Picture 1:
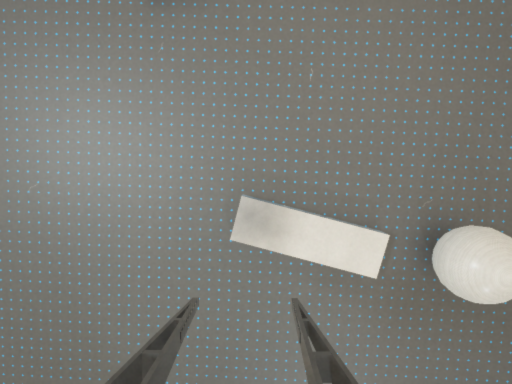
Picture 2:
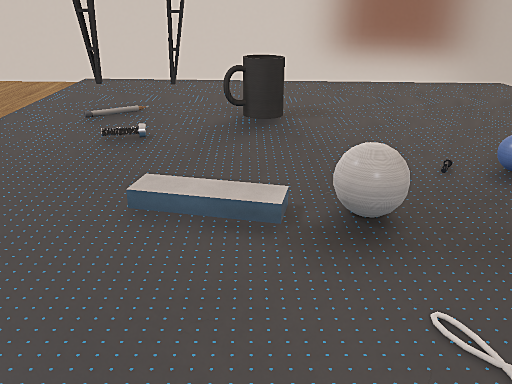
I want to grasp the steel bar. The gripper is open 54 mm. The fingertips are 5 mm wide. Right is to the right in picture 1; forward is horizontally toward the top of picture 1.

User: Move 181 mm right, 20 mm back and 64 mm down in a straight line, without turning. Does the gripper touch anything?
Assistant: Yes.
